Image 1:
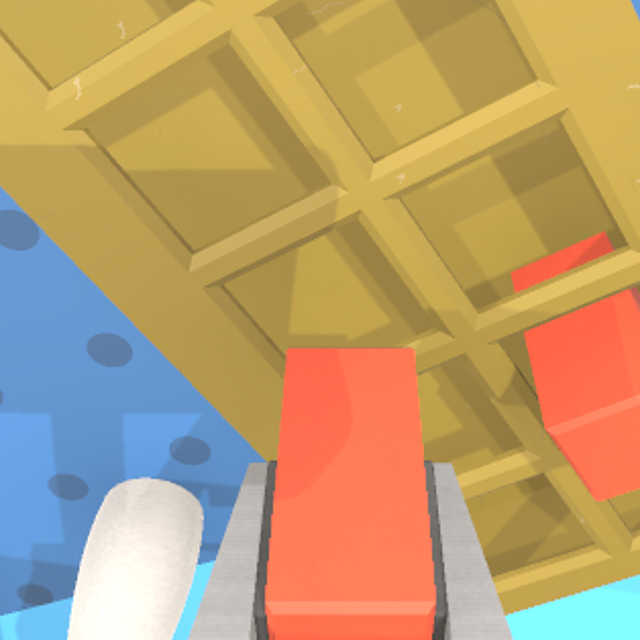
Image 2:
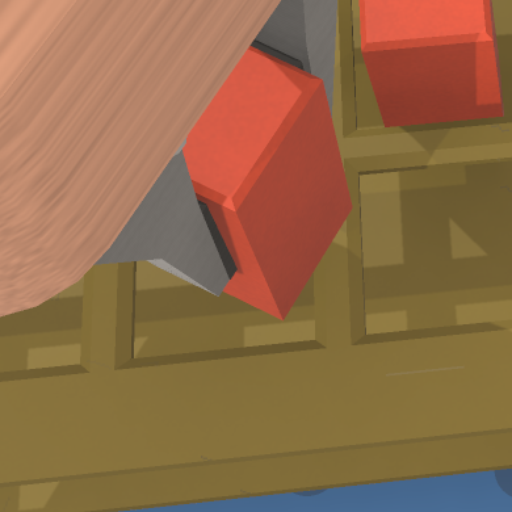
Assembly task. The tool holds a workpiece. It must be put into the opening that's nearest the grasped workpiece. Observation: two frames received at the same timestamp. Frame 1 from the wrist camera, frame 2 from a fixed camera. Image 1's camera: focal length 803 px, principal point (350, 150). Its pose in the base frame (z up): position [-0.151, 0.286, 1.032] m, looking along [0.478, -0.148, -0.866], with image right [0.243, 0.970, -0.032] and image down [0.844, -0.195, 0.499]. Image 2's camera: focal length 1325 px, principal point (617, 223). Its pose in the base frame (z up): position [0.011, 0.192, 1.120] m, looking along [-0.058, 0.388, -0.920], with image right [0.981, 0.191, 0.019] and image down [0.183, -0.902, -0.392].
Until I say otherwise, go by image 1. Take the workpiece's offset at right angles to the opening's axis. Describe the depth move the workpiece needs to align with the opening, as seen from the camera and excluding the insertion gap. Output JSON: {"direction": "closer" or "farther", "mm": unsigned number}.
{"direction": "closer", "mm": 7.1}
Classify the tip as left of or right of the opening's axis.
Right
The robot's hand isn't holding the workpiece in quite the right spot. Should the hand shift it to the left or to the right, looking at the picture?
It should shift it to the left.
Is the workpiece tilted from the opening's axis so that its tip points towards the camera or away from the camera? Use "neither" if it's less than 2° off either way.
Towards
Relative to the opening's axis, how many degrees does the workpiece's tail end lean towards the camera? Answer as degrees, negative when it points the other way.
-3.5
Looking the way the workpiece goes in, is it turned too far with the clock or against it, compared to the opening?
With it
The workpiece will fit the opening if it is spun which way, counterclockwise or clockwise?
counterclockwise
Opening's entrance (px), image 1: (330, 313)
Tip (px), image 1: (350, 385)
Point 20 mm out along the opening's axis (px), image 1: (323, 402)
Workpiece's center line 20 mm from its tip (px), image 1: (350, 493)
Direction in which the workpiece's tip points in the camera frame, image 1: [0.00, -0.55, 0.83]
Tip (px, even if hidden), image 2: (260, 236)
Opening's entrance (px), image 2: (221, 261)
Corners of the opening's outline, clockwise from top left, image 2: (133, 189), (309, 172), (313, 337), (128, 356)
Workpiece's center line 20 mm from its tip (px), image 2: (237, 181)
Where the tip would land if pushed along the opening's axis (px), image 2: (274, 260)
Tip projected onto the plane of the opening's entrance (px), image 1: (352, 345)
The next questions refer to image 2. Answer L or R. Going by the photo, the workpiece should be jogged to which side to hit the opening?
L
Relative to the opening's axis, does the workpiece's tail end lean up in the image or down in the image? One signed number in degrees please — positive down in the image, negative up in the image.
-0.1
